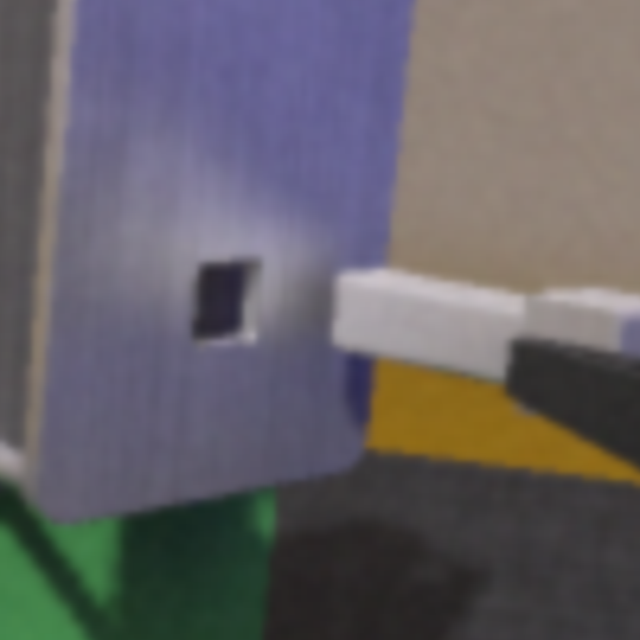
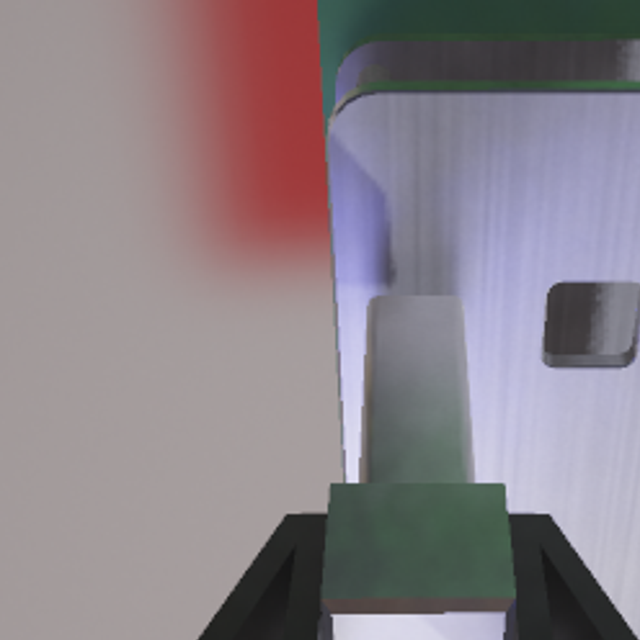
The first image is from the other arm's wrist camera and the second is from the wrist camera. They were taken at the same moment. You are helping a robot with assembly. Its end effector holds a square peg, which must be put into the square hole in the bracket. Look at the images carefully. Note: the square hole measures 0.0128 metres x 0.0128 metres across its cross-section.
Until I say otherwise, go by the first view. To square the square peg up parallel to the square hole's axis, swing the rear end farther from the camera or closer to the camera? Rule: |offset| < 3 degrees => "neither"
neither

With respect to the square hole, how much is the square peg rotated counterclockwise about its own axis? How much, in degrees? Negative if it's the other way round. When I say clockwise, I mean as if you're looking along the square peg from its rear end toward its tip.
0

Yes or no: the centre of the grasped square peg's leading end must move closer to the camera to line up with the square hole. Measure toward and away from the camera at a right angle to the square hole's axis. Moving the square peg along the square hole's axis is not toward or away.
yes

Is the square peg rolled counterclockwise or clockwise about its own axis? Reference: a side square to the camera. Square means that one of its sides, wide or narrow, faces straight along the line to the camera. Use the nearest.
counterclockwise

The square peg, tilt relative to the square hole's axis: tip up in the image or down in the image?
down

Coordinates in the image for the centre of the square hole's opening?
[228, 302]

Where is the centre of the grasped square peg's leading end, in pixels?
[361, 308]

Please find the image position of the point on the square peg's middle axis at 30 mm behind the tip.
[503, 337]

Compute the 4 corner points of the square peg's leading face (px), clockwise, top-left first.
[336, 272], [390, 269], [385, 343], [331, 349]

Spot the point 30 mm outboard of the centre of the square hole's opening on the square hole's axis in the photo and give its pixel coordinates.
[370, 343]

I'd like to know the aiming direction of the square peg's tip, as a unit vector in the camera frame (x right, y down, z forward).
[-0.81, -0.15, 0.56]

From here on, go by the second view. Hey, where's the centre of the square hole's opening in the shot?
[592, 325]

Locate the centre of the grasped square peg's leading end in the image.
[415, 335]

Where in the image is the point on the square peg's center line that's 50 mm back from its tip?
[418, 611]

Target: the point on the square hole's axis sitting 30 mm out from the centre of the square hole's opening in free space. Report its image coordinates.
[623, 454]

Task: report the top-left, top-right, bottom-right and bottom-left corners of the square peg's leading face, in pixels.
[366, 294], [464, 293], [461, 374], [369, 375]

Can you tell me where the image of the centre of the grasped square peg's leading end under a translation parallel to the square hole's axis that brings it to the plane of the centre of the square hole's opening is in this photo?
[415, 316]

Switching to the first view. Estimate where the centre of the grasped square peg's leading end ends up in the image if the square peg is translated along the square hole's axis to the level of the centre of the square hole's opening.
[338, 302]

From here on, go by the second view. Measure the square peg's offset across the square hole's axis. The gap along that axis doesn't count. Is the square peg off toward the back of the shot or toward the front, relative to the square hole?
Toward the front

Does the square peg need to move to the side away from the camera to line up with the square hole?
Yes

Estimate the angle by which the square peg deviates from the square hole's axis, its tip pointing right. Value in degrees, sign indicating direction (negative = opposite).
0
